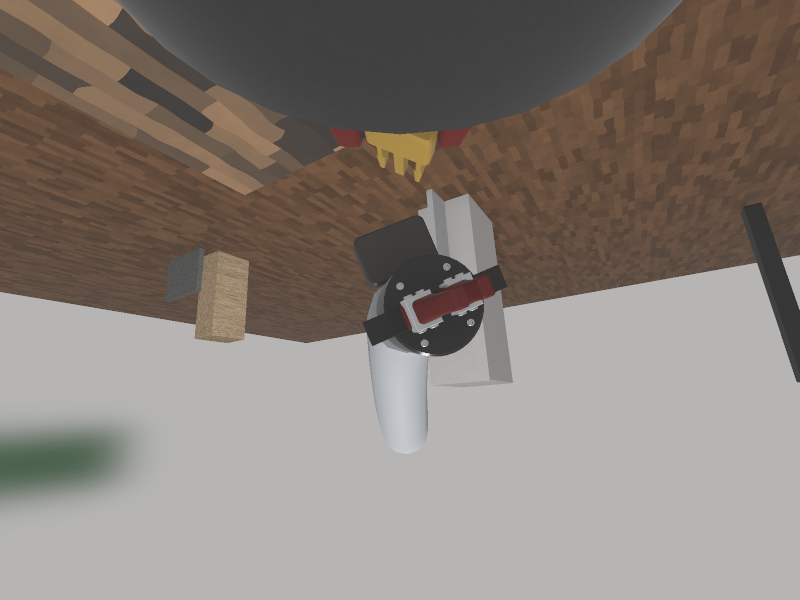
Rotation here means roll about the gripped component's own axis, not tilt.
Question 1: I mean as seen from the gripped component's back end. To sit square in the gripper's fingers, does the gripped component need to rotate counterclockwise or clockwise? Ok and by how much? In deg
22° counterclockwise
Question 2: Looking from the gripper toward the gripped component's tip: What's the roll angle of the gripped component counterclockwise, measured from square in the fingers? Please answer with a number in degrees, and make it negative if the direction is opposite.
-22
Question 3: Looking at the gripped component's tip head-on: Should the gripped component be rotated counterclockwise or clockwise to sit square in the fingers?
Clockwise
